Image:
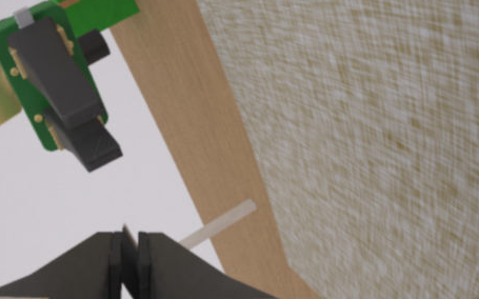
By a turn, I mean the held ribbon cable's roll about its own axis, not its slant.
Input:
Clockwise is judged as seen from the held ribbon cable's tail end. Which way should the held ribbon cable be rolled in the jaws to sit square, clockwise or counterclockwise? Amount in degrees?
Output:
Clockwise, 30.8°
